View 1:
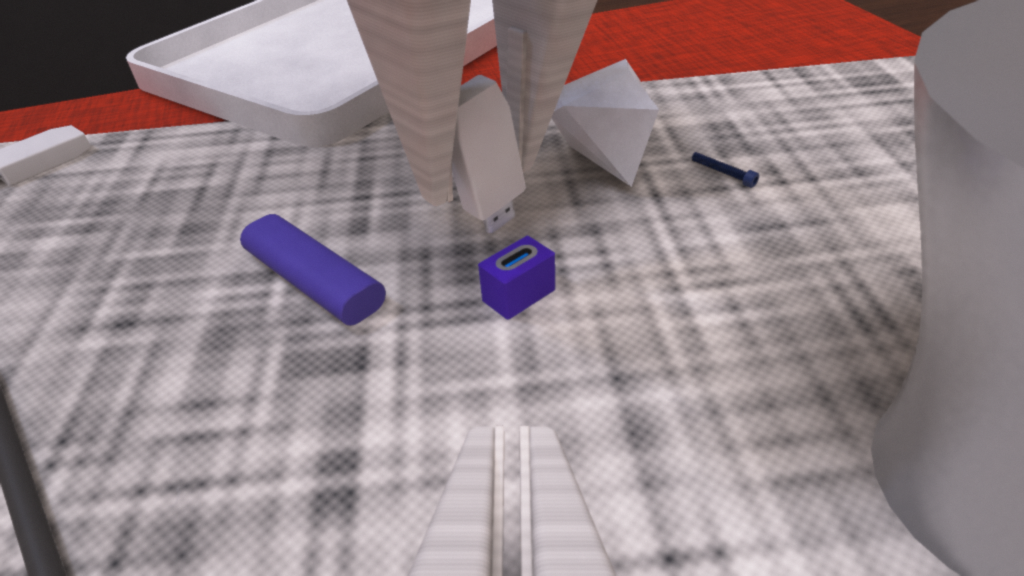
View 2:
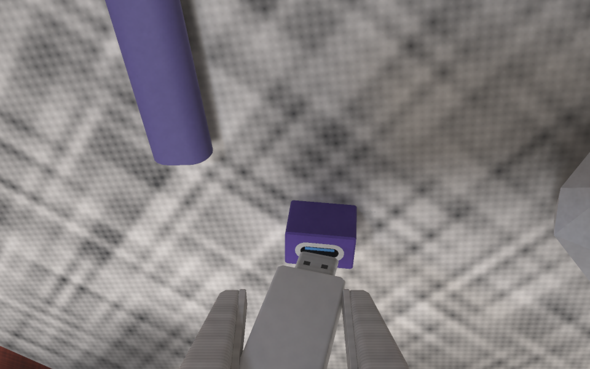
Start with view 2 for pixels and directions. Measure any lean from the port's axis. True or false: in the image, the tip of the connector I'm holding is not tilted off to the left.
True

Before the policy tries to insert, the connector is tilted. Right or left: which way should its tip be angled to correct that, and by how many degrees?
Left, 9.1 degrees

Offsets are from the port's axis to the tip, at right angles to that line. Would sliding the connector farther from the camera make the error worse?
No

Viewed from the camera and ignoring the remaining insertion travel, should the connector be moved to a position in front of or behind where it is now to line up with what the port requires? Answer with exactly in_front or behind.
behind
